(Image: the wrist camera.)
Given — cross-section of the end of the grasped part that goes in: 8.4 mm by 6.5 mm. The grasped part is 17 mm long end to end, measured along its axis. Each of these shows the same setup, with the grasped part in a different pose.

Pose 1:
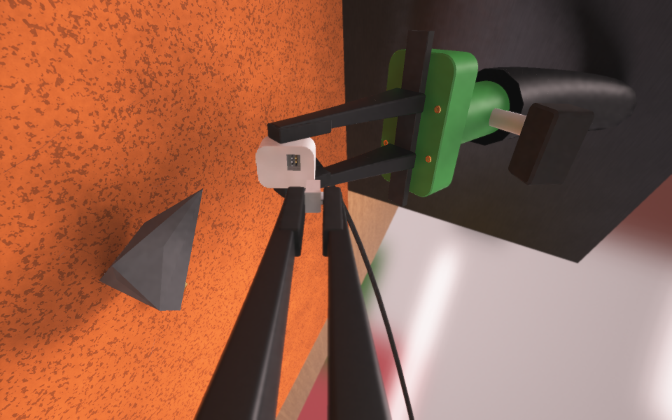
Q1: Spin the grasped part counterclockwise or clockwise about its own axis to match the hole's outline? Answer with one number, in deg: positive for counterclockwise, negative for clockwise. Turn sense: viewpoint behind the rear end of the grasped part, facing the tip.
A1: 0

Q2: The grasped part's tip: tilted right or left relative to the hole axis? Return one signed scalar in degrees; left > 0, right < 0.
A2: 0

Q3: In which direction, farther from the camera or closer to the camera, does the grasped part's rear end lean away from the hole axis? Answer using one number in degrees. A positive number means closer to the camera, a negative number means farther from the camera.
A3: +4

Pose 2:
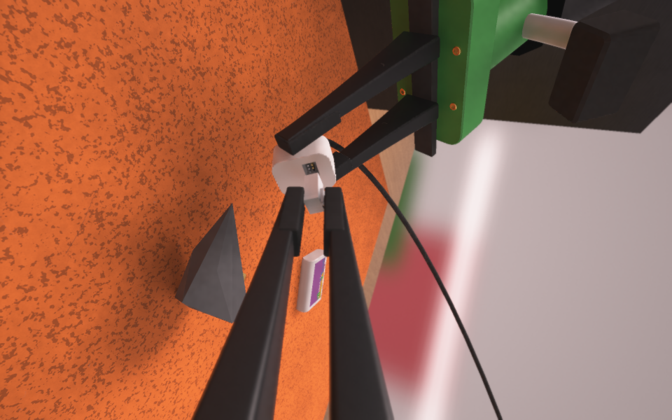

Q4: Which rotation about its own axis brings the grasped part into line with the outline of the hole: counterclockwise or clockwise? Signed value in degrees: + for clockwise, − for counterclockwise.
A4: +2

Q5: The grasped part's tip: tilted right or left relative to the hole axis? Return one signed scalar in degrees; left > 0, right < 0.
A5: -2

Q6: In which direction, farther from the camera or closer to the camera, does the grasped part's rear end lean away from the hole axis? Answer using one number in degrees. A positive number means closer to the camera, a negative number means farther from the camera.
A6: -3

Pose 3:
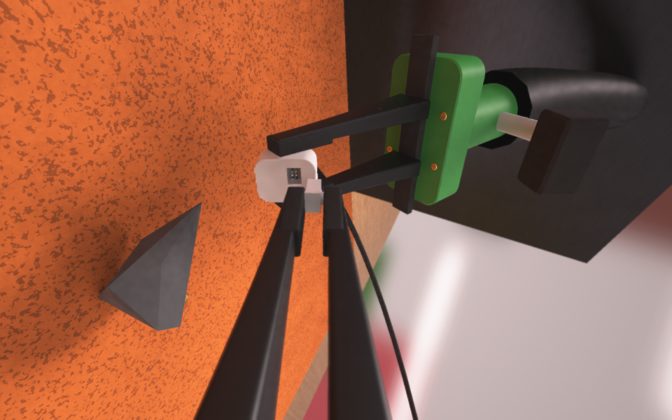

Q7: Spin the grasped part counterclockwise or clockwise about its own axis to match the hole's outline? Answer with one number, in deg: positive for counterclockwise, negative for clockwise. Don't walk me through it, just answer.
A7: +1

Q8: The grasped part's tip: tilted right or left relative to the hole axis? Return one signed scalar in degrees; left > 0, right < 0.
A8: -1

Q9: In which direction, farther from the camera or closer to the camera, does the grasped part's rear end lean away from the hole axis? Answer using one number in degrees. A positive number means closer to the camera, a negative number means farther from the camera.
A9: +2

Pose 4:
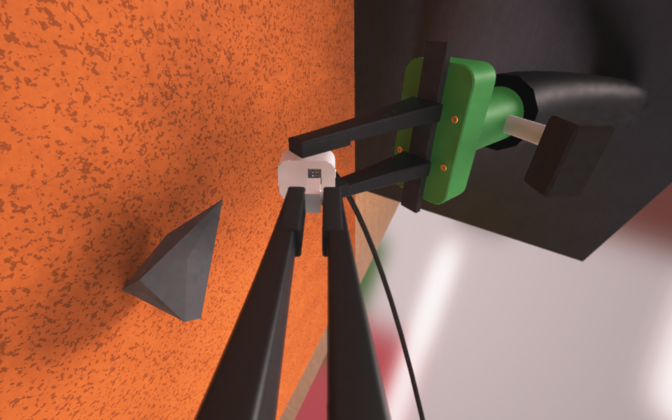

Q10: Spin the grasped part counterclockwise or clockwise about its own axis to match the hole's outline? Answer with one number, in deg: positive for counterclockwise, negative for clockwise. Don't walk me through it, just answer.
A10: 0

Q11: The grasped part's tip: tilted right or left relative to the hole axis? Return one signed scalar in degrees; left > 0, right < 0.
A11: 0

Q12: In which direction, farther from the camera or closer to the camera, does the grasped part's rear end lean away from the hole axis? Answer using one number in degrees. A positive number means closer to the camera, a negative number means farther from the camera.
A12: 0

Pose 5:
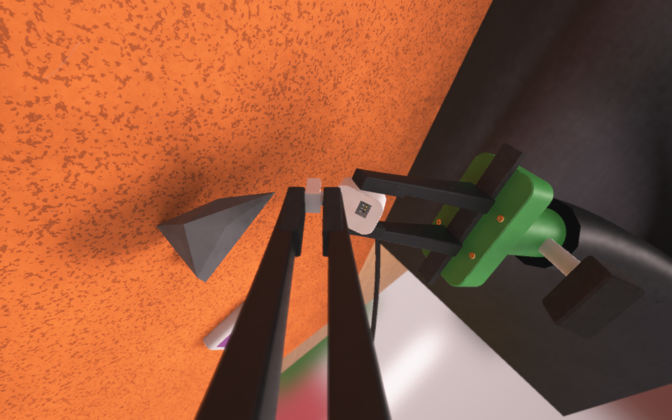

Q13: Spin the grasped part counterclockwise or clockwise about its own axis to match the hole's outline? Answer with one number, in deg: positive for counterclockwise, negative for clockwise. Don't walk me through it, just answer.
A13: -19

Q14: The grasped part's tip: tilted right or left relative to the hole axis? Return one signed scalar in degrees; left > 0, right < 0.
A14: +15

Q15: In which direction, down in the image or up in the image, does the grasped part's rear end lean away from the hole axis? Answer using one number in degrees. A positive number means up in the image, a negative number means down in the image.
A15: -10

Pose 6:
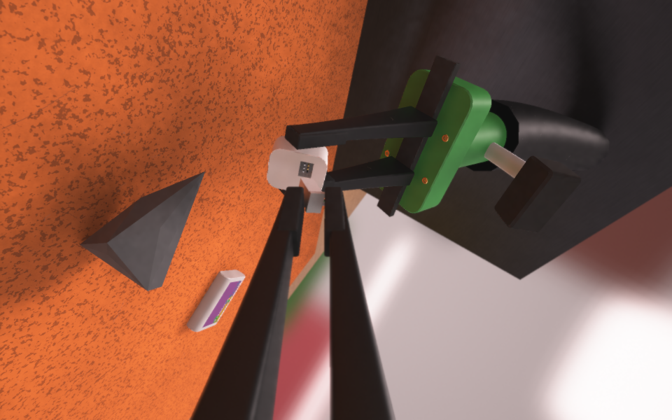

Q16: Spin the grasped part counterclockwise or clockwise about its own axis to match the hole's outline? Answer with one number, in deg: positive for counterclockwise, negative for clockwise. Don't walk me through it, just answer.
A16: +3

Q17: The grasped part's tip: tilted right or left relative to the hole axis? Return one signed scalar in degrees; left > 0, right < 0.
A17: +20

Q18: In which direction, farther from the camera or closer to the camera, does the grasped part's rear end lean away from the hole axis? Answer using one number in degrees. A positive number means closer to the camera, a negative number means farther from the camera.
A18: +7

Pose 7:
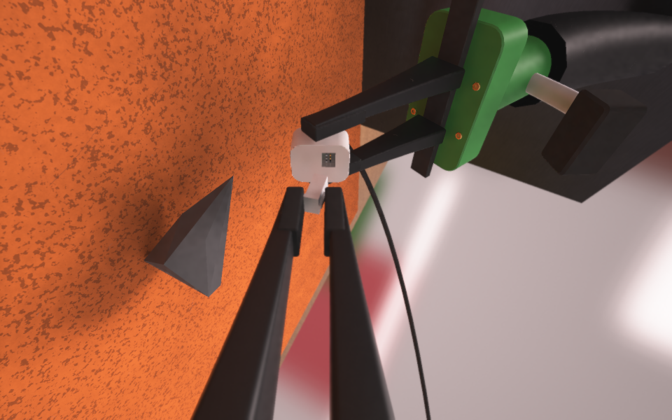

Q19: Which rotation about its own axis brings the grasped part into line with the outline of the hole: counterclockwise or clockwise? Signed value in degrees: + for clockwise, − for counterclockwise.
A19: 0

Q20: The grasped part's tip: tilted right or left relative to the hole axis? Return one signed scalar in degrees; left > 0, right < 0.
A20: -15

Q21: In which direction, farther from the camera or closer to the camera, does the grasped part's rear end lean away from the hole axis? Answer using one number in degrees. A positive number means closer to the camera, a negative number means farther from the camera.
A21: -3

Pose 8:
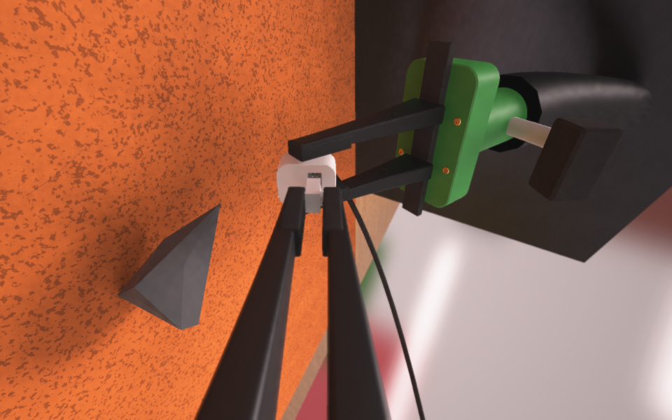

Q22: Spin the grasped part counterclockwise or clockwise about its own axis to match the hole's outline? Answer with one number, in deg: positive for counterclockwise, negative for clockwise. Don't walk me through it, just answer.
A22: 0

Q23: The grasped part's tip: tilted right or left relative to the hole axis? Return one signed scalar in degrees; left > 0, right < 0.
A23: 0

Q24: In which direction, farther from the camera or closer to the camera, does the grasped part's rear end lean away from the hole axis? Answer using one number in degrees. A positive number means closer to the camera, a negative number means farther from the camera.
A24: 0
